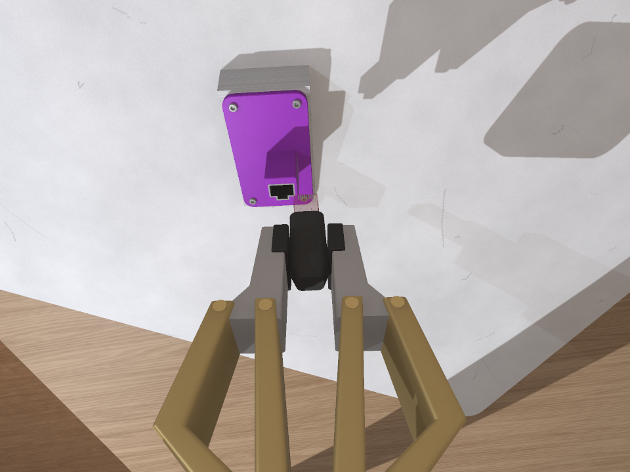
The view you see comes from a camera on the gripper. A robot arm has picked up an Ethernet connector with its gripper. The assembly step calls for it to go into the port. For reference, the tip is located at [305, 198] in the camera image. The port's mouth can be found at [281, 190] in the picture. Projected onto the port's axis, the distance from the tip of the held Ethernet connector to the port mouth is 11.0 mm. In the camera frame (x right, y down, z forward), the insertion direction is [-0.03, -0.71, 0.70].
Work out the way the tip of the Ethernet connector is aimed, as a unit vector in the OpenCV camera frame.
[-0.05, -0.73, 0.68]
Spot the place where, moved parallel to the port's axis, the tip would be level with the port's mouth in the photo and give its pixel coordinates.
[305, 185]
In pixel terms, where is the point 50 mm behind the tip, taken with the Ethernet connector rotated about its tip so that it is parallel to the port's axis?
[307, 280]
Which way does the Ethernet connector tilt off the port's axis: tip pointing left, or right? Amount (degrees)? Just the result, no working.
Left, 1°
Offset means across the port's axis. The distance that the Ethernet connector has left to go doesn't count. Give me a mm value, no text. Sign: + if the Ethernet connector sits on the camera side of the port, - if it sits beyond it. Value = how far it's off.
3.9
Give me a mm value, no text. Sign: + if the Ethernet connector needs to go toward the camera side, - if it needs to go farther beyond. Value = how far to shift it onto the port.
-3.9
